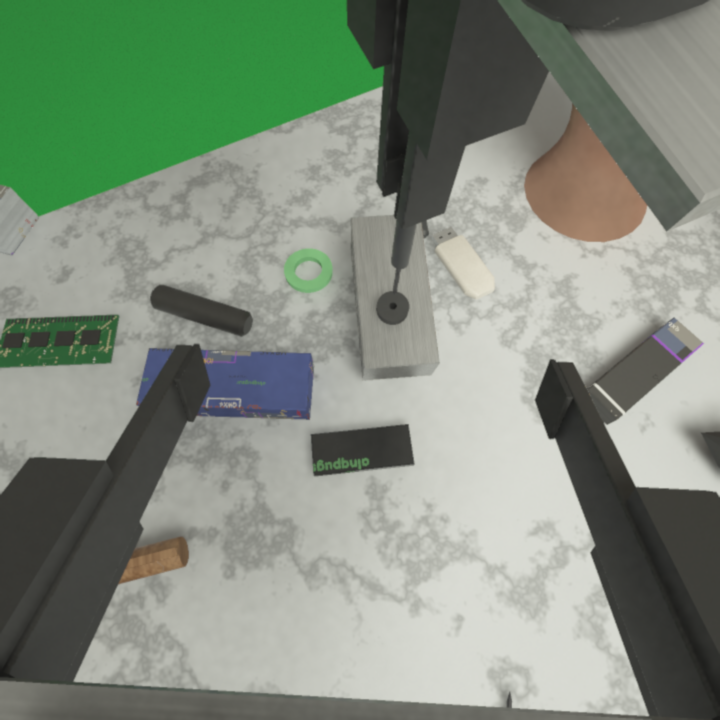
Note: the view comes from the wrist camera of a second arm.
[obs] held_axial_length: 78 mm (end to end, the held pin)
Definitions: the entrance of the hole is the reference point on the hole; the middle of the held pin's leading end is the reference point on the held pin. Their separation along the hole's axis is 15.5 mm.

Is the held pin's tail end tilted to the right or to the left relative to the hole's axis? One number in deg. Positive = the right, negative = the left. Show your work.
Tip at [394, 294]
30 mm back along its center line: [400, 259]
If it were straight, that would be at [400, 263]
The difference has a component of 1.3 px to the left
At about 2.51 px/mm, that's 1.3 / 2.51 = 0.5 mm
Its tail end leans asin(0.5 / 30) = 1° that way, so its tip points to the right
So: -1

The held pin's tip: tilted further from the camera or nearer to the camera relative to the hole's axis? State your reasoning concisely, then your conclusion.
Tip at [394, 294]
30 mm back along its center line: [400, 259]
If it were straight, that would be at [400, 263]
The difference has a component of 3.7 px further from the camera
At about 2.27 px/mm, that's 3.7 / 2.27 = 1.6 mm
Its tail end leans asin(1.6 / 30) = 3° that way, so its tip points nearer to the camera
So: Nearer

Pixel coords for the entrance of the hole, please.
[393, 306]

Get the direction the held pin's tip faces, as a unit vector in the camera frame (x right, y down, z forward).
[-0.01, 0.30, 0.95]

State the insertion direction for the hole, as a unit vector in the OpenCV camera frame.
[-0.02, 0.25, 0.97]

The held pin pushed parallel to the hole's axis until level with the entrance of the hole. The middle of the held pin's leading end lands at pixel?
[391, 307]
